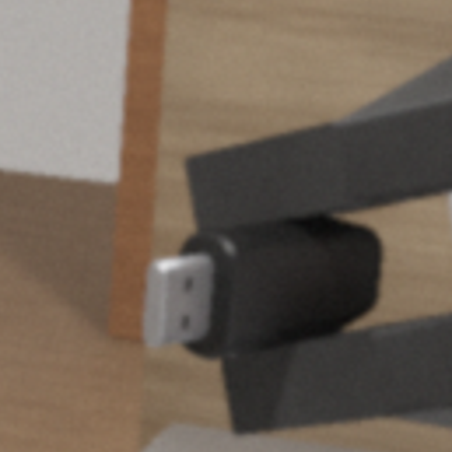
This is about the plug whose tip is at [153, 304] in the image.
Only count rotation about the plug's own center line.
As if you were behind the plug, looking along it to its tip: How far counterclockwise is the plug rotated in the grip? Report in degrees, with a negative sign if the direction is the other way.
20
